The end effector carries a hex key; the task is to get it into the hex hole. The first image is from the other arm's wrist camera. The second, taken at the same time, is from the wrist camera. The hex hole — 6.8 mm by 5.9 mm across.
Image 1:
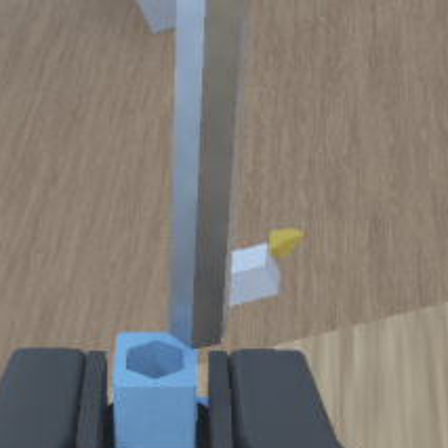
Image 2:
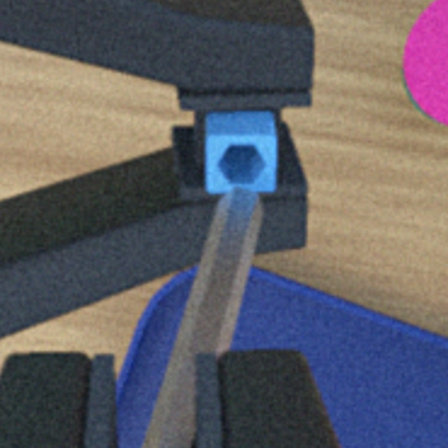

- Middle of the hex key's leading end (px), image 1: (198, 331)
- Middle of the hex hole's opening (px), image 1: (155, 359)
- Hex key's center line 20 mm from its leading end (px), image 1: (205, 169)
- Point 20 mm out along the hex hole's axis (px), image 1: (154, 183)
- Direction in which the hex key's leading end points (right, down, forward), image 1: [-0.01, 0.73, 0.68]
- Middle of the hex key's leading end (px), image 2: (242, 204)
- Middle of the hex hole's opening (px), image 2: (241, 164)
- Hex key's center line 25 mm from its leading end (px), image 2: (215, 299)
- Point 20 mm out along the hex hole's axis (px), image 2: (248, 232)
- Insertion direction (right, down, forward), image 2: [-0.01, -0.50, 0.87]
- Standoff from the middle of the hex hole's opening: 3.5 mm
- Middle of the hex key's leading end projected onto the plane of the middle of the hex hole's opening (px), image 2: (240, 193)
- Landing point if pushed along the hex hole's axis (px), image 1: (198, 359)

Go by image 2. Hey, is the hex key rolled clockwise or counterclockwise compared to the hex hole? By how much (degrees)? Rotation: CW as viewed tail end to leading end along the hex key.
15° clockwise

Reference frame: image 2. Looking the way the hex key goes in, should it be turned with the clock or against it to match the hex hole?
Against it

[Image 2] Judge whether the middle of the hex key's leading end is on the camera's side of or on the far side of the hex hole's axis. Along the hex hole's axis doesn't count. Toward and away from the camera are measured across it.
Far side

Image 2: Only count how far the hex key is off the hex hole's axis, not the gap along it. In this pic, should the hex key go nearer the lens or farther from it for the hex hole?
Nearer
